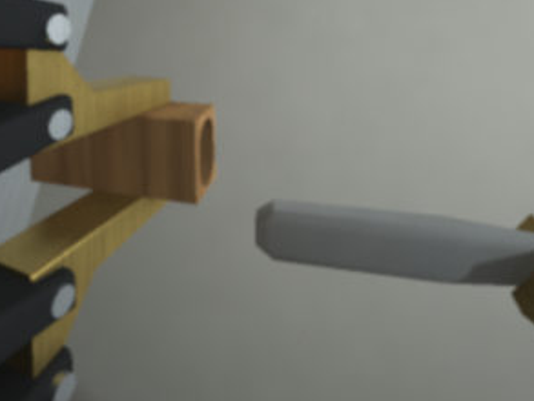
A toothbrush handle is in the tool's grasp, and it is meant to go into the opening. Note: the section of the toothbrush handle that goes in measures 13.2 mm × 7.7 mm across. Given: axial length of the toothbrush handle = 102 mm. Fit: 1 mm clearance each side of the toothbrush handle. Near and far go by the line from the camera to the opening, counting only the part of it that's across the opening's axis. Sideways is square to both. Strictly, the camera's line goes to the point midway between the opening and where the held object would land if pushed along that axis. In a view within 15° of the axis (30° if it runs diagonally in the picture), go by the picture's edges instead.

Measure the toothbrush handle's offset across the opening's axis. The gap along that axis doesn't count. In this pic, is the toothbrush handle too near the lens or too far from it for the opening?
Too far
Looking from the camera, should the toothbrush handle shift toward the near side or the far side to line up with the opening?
Near side
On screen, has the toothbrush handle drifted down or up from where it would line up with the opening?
Down
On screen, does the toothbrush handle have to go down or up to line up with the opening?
Up
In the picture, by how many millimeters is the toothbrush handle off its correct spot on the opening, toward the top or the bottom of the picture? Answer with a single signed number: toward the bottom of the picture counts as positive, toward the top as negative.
+14.2 mm
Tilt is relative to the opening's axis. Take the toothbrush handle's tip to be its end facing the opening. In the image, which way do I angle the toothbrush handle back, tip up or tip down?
Tip up
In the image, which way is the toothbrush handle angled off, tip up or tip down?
Tip down
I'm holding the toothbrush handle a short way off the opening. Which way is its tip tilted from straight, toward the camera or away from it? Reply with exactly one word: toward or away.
toward
